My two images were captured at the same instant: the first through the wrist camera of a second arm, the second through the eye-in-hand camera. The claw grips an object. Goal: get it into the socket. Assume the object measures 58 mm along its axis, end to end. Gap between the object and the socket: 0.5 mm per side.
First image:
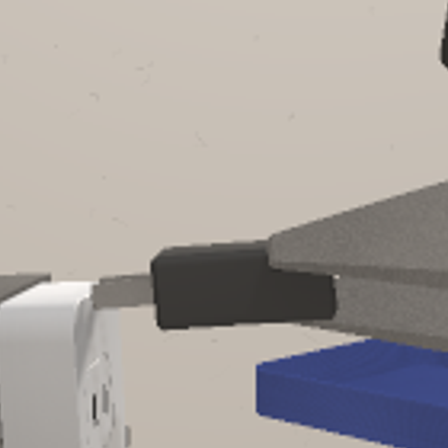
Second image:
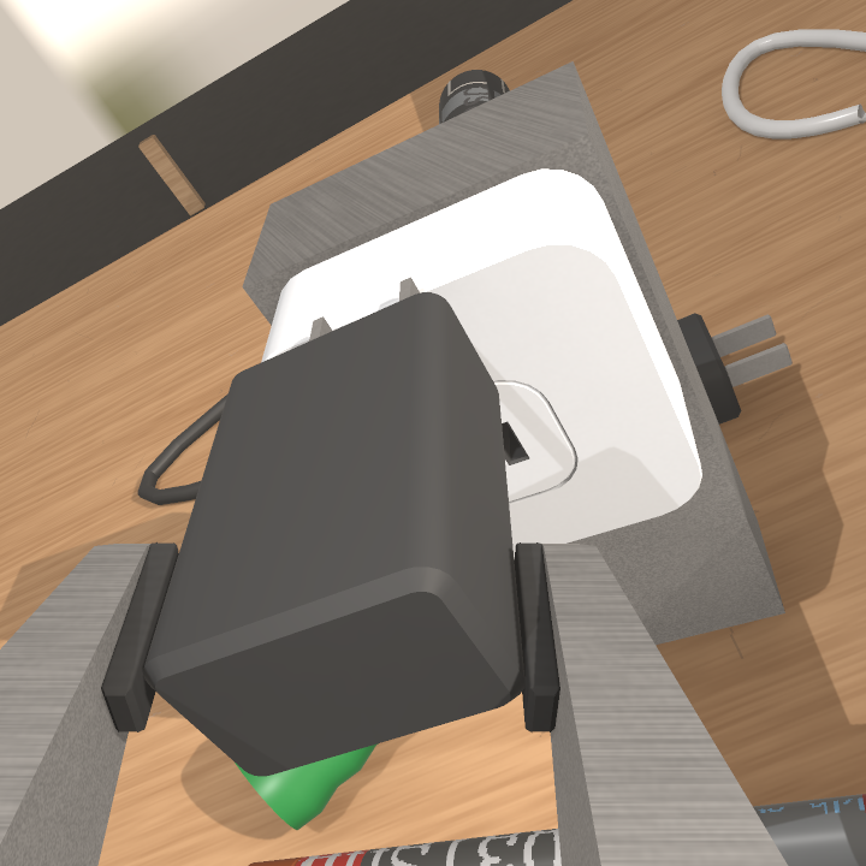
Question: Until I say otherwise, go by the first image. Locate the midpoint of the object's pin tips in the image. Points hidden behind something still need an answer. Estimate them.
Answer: (95, 293)
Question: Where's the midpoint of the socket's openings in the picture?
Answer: (100, 405)
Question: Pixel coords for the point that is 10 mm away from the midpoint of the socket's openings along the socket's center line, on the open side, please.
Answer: (139, 405)
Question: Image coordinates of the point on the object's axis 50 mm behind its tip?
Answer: (300, 278)
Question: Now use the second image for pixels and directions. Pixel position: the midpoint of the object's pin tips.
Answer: (373, 316)
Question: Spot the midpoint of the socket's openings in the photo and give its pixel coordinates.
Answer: (469, 457)
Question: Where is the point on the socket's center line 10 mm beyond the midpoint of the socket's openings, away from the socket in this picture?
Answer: (468, 507)
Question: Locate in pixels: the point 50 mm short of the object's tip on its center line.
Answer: (341, 618)
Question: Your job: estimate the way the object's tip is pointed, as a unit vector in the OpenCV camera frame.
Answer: [0.00, -0.61, 0.79]
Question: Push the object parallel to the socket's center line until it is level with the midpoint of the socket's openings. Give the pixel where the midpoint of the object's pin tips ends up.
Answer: (373, 313)
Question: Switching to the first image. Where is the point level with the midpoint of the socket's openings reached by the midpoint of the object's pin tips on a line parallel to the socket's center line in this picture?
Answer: (93, 293)
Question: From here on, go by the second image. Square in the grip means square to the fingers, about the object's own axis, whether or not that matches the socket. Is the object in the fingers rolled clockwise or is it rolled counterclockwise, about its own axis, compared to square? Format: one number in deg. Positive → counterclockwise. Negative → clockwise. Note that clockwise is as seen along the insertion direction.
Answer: 27
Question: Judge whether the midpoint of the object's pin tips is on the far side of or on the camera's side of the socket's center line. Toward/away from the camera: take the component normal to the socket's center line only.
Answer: Camera's side
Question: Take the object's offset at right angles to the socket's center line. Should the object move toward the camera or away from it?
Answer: away
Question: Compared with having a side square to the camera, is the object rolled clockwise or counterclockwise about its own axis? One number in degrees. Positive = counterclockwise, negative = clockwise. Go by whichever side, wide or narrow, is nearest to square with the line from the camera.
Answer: 34
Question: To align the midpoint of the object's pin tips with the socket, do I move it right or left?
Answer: Right
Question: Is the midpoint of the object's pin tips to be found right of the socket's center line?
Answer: No
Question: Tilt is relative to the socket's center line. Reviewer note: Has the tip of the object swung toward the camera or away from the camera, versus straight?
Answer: The tip has swung 4° away from the camera.
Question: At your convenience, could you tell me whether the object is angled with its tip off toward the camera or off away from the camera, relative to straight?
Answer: Away
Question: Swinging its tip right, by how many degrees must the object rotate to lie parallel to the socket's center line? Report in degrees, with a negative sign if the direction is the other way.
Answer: 2
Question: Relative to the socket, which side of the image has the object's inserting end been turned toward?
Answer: Left
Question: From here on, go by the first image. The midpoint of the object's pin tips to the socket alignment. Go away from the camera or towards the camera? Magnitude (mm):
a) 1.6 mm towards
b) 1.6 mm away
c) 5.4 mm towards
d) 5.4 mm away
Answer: d
